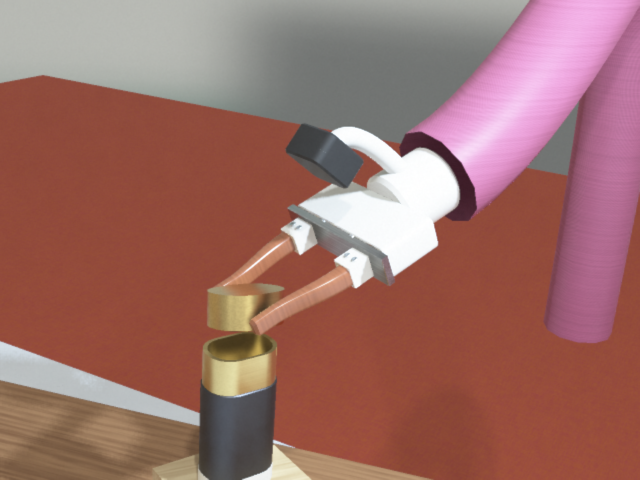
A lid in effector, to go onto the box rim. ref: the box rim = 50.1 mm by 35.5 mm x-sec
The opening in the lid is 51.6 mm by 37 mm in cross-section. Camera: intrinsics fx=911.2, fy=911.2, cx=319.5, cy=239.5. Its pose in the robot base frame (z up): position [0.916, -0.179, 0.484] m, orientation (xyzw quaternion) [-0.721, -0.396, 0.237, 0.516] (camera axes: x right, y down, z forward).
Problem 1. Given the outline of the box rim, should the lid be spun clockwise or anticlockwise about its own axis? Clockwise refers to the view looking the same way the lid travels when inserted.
Clockwise
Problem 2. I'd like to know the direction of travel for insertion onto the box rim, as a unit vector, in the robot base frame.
[0.00, 0.00, -1.00]
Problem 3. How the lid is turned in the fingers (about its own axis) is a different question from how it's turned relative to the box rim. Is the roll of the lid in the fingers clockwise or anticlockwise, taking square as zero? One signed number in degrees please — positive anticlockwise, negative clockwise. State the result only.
14.8
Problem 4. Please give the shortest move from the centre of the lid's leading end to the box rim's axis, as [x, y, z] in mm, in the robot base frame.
[6.6, -7.7, 0.0]
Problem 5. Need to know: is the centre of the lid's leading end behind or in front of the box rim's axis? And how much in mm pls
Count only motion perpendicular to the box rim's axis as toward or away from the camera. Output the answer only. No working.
9.6 mm behind
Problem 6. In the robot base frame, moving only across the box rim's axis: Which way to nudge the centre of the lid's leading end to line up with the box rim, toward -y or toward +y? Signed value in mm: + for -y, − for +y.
7.7
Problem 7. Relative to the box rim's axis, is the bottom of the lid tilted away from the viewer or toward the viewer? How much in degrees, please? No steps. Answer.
14.8° toward
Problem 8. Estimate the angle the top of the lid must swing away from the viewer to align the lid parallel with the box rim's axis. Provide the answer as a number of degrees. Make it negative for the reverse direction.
-14.8
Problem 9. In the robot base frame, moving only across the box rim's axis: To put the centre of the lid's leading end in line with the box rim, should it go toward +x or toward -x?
+x
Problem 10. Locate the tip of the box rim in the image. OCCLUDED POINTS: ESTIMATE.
[240, 346]
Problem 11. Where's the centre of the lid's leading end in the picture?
[245, 323]
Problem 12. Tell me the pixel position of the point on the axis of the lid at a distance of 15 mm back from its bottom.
[246, 301]
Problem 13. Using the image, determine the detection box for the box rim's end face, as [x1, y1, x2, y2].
[202, 331, 276, 362]
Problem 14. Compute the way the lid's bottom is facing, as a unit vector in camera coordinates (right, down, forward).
[-0.02, 0.99, 0.11]
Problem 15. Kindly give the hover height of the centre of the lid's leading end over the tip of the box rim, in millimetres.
12.1
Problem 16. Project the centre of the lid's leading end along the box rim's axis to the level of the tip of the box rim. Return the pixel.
[245, 339]
